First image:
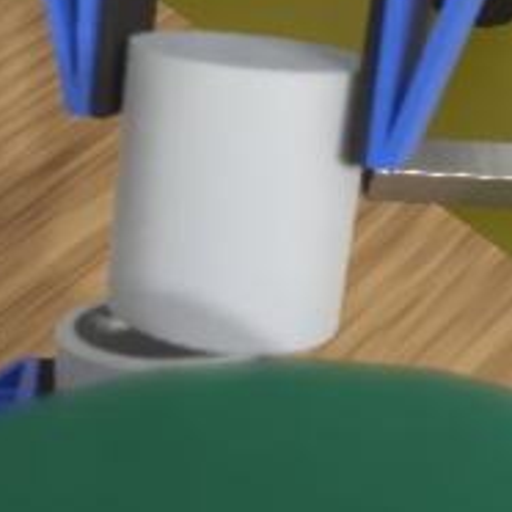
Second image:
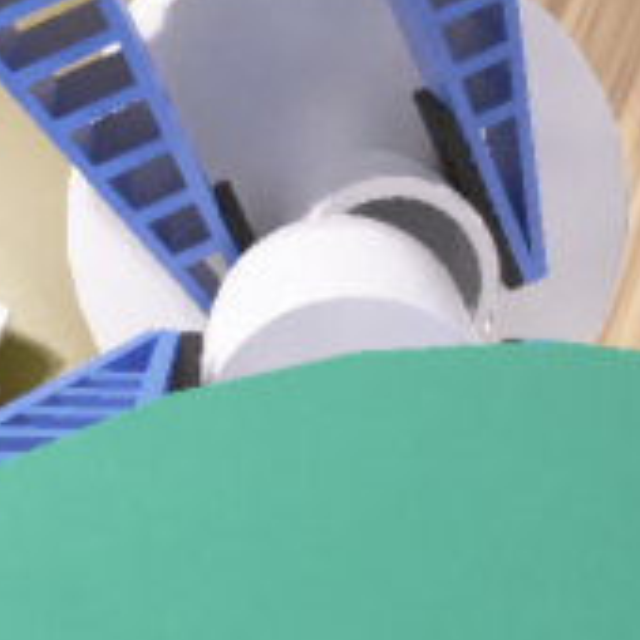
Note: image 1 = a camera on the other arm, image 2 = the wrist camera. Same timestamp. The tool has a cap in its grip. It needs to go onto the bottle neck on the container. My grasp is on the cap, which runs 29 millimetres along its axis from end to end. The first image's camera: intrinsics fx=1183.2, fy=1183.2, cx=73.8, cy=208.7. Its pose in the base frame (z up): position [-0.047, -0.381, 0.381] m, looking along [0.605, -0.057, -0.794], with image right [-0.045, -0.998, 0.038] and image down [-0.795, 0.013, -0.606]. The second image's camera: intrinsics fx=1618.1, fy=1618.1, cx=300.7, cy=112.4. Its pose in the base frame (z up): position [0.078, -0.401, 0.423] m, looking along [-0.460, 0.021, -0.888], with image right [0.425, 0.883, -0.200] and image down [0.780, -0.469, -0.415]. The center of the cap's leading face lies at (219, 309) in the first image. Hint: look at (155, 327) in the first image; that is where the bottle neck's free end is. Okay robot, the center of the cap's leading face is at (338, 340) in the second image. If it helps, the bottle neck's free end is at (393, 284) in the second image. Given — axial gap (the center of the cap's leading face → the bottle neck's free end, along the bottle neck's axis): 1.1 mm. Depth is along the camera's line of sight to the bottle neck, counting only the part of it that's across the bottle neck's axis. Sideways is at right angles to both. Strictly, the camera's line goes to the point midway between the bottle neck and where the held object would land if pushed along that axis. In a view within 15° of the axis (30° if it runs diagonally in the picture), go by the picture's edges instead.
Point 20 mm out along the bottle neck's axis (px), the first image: (159, 148)
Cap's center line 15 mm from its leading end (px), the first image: (235, 179)
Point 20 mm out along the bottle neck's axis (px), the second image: (428, 339)
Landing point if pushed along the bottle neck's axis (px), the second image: (337, 337)
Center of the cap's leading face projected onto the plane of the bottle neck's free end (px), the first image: (219, 318)
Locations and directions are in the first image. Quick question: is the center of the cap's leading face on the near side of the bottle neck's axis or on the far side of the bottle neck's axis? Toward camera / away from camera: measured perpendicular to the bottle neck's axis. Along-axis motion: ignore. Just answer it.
Far side
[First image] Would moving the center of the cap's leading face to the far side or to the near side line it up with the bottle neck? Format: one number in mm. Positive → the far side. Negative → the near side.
-3.3
